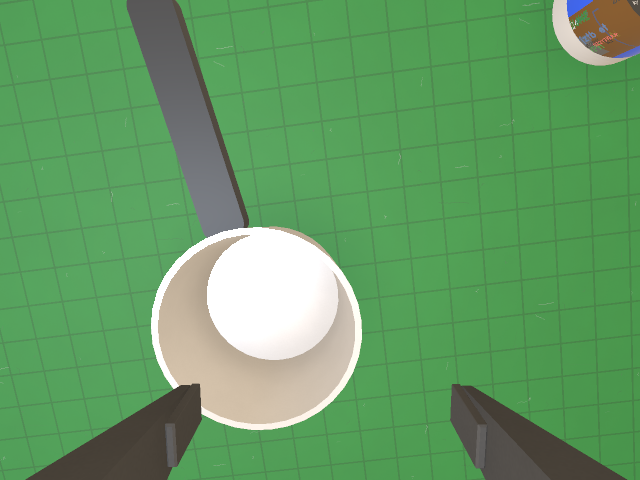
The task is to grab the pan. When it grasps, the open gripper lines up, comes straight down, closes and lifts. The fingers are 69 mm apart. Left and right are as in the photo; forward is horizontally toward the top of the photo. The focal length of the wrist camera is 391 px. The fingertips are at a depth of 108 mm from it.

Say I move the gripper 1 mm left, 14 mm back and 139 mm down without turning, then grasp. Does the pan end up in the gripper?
Yes
